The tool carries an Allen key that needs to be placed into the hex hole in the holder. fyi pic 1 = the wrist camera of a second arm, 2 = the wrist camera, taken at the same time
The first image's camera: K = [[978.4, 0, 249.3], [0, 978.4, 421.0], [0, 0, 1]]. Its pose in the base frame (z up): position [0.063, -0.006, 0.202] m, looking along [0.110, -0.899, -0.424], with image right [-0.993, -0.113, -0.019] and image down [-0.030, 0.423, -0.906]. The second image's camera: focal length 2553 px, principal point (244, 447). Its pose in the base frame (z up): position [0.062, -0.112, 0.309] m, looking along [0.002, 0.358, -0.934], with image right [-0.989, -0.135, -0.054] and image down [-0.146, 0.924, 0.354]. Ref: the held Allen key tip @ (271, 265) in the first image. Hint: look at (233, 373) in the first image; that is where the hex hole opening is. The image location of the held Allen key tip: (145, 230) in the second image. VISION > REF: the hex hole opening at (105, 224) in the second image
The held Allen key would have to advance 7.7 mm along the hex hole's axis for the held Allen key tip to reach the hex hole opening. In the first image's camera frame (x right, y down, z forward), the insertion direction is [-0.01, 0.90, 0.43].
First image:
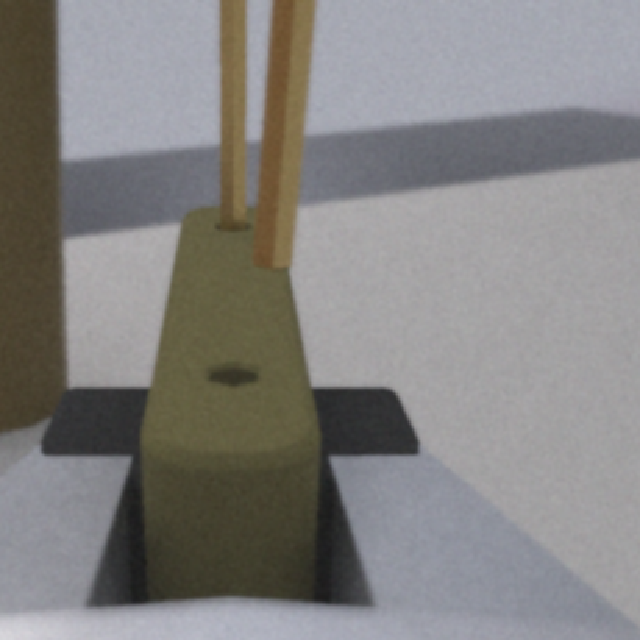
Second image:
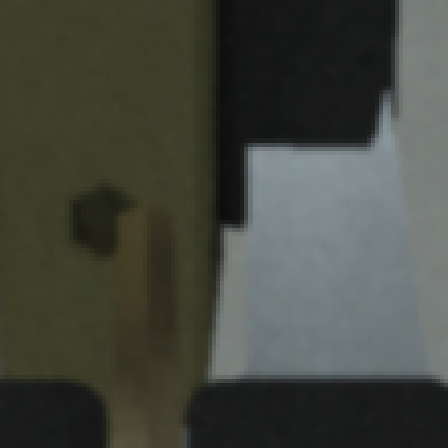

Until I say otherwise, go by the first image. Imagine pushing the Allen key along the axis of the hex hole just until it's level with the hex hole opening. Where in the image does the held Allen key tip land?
(269, 363)

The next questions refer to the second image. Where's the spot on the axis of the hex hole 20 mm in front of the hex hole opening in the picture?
(72, 342)

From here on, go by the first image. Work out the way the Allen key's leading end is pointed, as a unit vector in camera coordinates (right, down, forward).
[-0.07, 0.90, 0.42]

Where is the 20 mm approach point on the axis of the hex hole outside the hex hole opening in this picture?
(234, 89)

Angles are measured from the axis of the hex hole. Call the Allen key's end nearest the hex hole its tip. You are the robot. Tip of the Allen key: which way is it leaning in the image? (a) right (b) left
b

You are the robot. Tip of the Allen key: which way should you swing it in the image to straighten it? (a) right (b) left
a

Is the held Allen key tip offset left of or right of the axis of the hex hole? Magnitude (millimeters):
Right, 2.7 mm

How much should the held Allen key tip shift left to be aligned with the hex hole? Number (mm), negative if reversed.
2.7

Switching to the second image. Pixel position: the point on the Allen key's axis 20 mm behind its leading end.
(146, 354)

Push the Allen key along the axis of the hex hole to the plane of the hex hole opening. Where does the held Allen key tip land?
(154, 190)

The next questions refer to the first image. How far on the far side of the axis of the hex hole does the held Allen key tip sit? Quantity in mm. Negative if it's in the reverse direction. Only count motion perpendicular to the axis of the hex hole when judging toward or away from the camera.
2.0

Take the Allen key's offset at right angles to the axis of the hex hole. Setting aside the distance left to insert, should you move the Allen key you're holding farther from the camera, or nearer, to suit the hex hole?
Nearer

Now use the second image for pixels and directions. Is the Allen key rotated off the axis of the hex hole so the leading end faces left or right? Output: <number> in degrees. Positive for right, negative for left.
-3

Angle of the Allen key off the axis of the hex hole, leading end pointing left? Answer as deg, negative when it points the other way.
3
